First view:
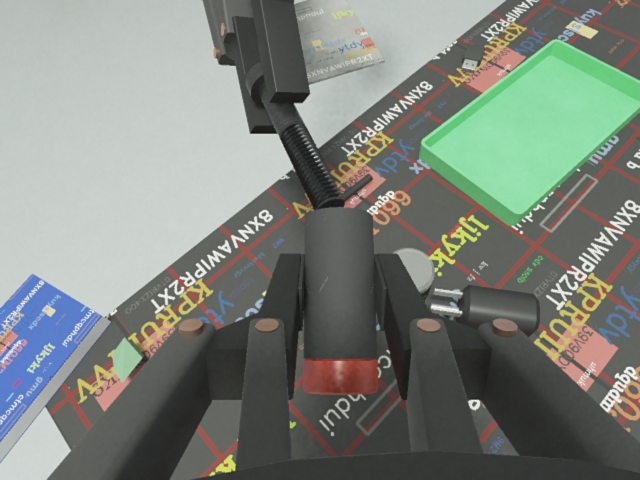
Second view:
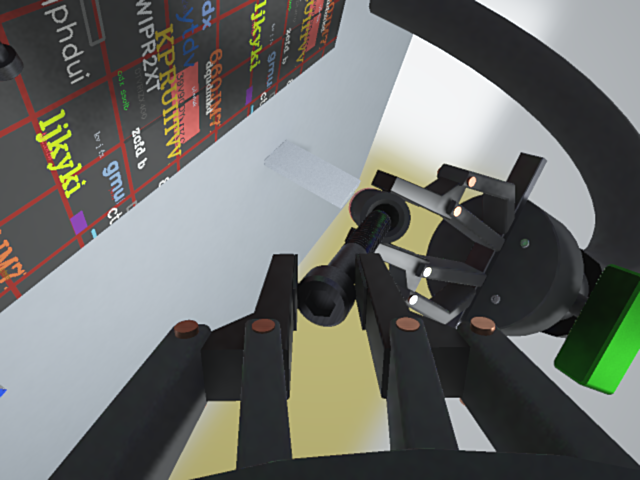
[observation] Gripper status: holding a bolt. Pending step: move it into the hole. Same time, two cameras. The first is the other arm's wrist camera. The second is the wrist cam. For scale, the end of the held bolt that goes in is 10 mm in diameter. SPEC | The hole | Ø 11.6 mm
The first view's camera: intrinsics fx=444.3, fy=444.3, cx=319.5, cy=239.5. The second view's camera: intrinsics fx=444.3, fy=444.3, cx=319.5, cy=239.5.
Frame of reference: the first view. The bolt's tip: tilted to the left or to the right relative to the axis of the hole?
Right
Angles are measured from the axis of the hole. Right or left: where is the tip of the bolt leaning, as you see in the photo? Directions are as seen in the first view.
right
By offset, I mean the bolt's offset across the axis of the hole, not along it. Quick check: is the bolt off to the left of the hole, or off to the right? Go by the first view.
It's off to the left.
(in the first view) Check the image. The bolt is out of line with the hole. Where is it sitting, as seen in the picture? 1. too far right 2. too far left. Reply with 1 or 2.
2
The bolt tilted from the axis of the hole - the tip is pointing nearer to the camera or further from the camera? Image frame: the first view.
Nearer
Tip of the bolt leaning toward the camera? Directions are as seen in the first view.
Yes
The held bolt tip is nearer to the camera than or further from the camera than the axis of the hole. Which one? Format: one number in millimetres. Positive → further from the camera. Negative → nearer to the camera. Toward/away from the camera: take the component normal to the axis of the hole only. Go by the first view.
3
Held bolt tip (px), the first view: [330, 208]
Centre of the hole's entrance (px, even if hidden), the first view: [338, 218]
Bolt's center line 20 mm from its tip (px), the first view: [307, 160]
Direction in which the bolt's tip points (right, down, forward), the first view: [0.37, 0.80, -0.46]
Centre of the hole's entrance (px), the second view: [385, 218]
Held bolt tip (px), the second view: [378, 221]
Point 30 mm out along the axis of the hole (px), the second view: [401, 228]
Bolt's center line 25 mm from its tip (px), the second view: [360, 247]
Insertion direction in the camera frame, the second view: [-0.03, -0.16, 0.99]
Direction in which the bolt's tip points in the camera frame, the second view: [0.36, -0.38, 0.86]
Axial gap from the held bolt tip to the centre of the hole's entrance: 4 mm
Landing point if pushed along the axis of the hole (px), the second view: [377, 220]
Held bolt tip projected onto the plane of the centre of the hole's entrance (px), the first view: [331, 220]
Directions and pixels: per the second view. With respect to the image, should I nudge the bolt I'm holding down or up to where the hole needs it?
up
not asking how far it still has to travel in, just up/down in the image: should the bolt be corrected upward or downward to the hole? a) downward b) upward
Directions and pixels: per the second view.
b
